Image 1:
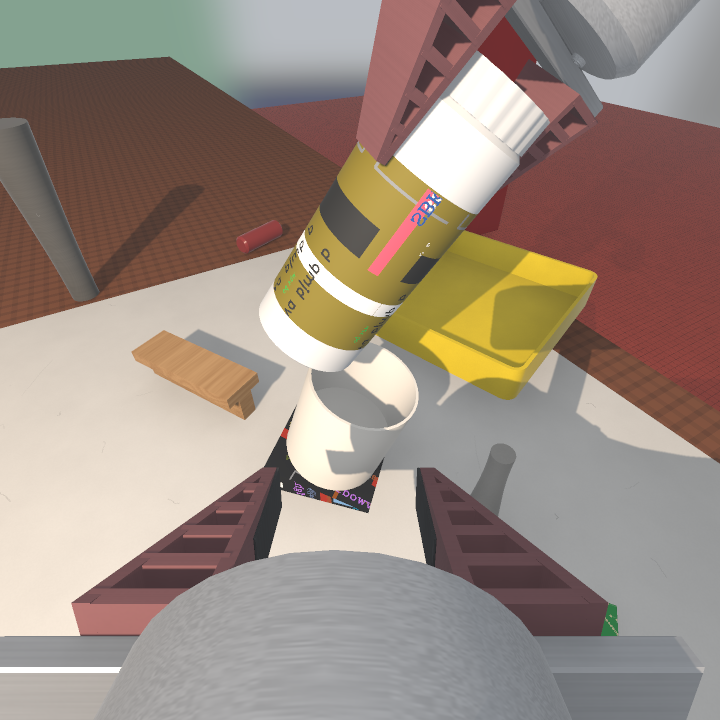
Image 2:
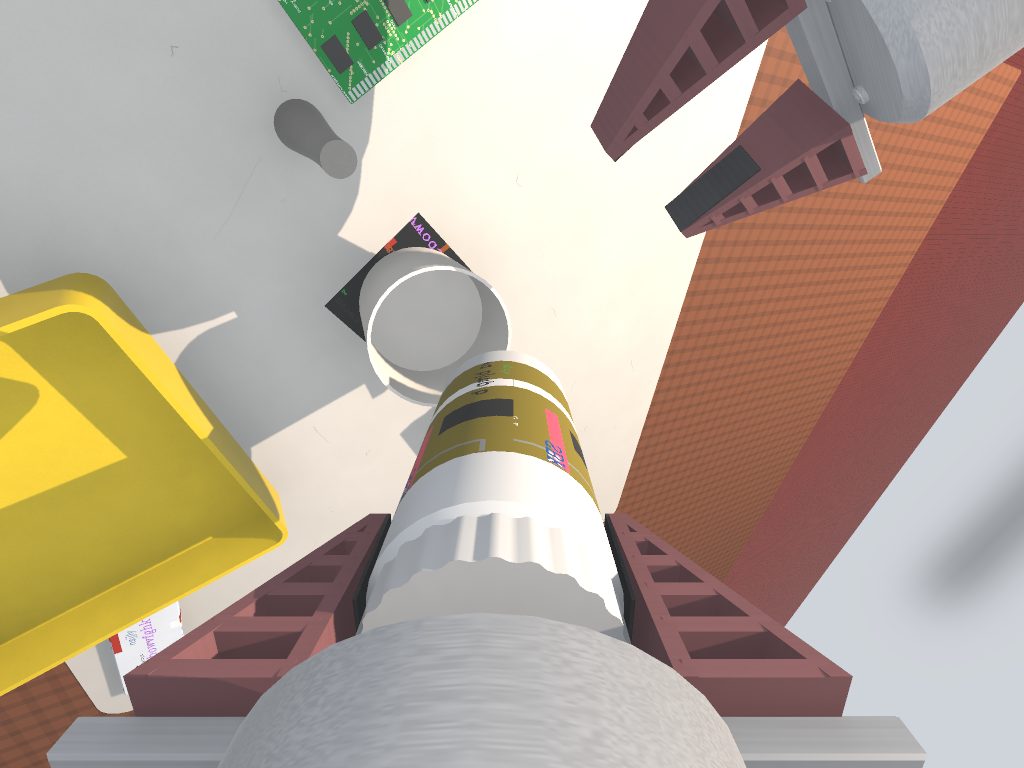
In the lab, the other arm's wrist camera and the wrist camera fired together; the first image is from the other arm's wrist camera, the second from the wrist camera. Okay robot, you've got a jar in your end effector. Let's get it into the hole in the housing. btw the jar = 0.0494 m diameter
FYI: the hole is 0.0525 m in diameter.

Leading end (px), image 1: (306, 333)
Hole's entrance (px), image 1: (365, 381)
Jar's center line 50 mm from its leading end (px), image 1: (367, 249)
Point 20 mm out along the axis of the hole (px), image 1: (378, 353)
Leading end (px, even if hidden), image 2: (503, 410)
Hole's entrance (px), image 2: (442, 339)
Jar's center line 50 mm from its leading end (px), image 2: (501, 472)
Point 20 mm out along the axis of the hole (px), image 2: (453, 355)
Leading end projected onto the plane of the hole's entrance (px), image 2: (495, 399)
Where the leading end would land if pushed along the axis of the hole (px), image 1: (301, 349)

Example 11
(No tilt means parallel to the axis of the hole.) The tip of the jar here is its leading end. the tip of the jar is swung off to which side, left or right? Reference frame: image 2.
right

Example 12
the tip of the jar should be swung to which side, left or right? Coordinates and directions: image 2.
left

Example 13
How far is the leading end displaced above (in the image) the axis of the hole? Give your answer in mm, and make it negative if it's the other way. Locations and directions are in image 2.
-27.2

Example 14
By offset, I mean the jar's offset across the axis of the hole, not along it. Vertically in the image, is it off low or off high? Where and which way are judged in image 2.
Low

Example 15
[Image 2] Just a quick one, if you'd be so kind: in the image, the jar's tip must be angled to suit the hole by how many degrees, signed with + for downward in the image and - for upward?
-3.2°

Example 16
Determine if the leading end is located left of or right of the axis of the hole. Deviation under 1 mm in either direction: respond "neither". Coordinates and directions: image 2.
Right
